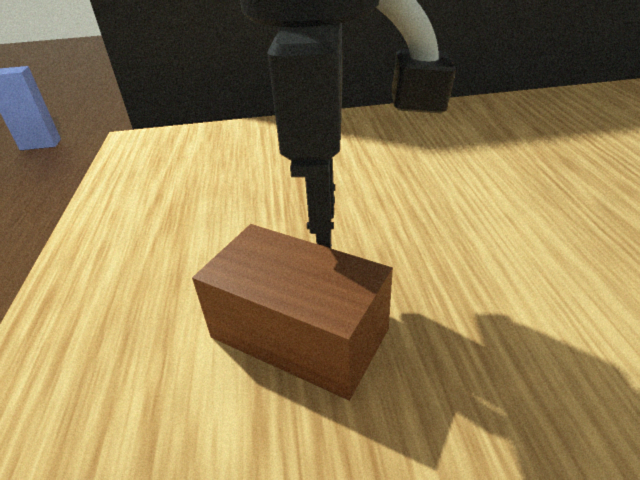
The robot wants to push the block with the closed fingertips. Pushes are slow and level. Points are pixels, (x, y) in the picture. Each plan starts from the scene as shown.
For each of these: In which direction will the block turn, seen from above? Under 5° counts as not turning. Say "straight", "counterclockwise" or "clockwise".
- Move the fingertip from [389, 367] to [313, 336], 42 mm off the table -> clockwise
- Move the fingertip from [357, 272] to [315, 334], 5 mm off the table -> clockwise
